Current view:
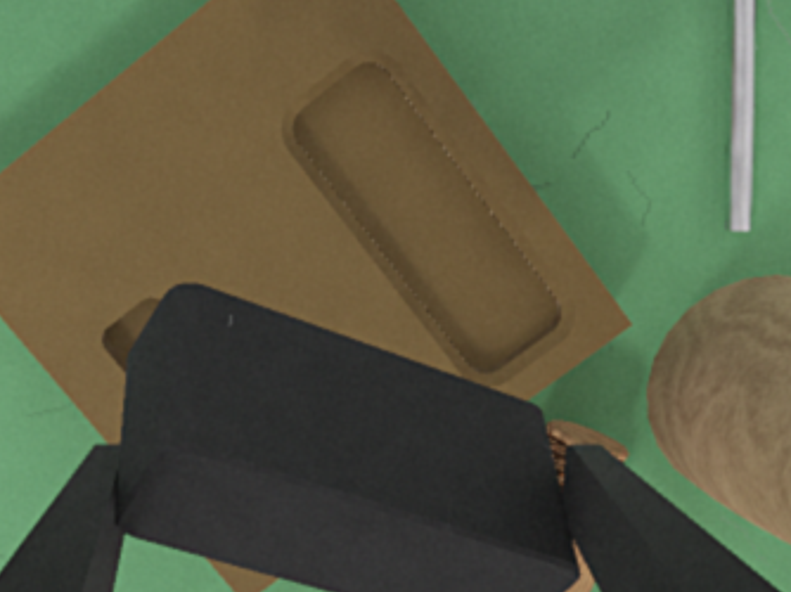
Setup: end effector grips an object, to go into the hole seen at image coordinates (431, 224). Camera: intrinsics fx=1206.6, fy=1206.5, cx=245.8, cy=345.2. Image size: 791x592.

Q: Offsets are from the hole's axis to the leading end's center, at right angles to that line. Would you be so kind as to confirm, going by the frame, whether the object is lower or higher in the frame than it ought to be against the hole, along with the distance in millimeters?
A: Lower, 15.5 mm

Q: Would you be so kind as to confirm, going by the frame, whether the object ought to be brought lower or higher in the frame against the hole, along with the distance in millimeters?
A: Higher, 15.5 mm

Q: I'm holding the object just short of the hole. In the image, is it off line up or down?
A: down

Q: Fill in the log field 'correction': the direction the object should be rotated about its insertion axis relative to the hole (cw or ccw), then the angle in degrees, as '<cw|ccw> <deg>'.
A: cw 25

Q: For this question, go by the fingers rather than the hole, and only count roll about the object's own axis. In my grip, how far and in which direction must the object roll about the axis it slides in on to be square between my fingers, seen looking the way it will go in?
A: 27° counterclockwise

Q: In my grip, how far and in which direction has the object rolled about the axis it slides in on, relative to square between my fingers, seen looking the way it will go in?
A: 27° clockwise

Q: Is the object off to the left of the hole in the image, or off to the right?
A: It's off to the left.

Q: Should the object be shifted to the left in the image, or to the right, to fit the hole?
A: It should be shifted to the right.

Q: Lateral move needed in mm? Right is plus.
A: 18.4 mm

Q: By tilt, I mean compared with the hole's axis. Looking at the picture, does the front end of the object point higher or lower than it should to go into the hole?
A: higher

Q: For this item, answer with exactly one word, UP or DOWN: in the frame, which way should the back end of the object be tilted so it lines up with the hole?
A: UP
